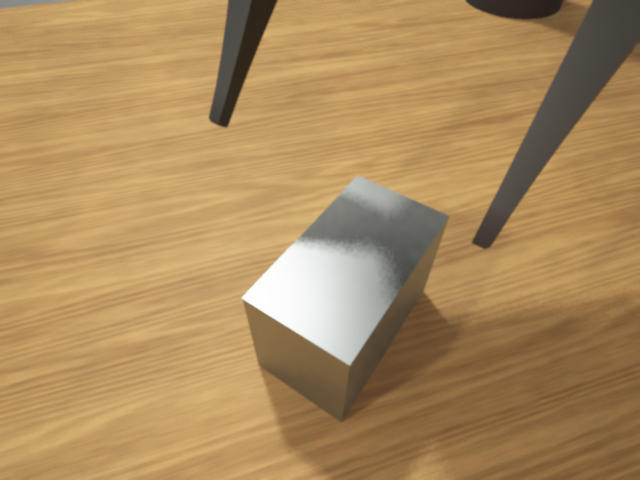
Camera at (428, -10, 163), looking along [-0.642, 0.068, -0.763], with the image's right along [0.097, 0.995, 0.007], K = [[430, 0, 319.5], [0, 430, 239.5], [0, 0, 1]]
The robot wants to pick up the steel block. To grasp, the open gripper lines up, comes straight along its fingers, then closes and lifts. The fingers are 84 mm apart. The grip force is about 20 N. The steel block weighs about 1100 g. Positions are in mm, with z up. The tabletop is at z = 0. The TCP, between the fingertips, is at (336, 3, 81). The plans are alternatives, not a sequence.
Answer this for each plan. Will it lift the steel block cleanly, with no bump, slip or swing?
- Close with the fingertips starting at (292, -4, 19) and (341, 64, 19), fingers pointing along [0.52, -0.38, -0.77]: No.
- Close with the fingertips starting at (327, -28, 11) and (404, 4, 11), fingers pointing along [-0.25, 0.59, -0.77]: No.
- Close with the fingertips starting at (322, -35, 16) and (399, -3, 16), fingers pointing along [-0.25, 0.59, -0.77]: No.
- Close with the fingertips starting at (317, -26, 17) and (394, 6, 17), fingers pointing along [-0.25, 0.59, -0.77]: No.
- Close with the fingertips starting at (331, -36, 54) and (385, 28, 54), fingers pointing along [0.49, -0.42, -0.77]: No.
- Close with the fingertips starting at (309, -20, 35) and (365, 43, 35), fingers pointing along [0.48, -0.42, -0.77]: Yes.
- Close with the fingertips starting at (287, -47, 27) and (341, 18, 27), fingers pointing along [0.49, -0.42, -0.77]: No.
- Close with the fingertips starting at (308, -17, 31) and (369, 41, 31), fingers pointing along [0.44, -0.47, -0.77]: Yes.
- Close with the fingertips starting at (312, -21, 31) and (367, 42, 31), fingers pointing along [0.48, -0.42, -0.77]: Yes.
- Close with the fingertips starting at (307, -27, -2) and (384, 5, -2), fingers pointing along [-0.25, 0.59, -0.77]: No.
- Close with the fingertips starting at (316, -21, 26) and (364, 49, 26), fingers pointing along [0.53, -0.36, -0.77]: Yes.
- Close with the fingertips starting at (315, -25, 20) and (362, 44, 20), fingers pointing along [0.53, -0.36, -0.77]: Yes.
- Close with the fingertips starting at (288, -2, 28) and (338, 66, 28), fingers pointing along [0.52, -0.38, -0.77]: No.
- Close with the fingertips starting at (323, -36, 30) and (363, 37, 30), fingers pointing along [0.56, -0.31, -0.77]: Yes.
